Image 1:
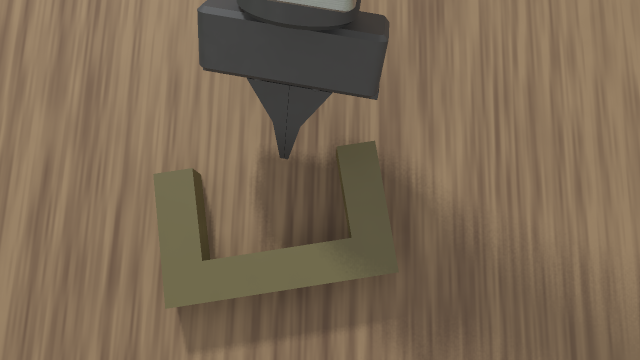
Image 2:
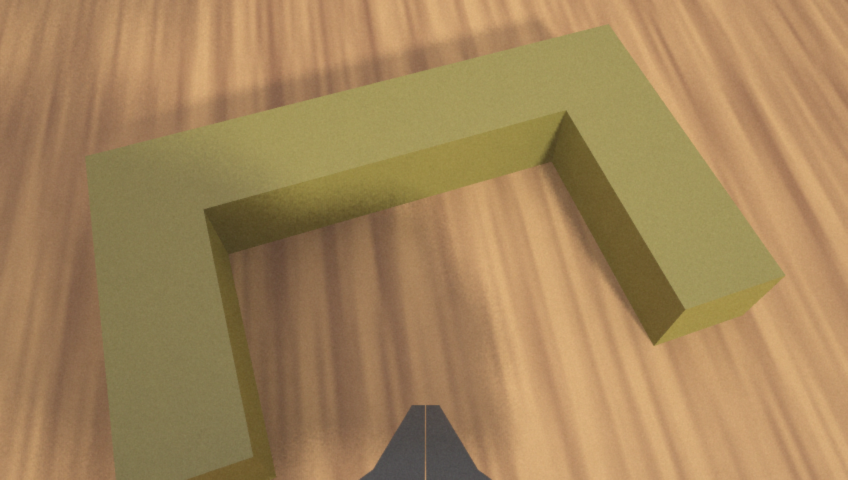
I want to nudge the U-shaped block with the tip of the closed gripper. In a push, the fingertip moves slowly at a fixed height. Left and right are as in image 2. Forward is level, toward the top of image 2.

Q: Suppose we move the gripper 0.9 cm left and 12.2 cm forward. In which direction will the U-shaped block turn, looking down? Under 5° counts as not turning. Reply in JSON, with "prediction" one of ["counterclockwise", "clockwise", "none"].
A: {"prediction": "none"}

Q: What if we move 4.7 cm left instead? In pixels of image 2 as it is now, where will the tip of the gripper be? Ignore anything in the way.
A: [212, 412]
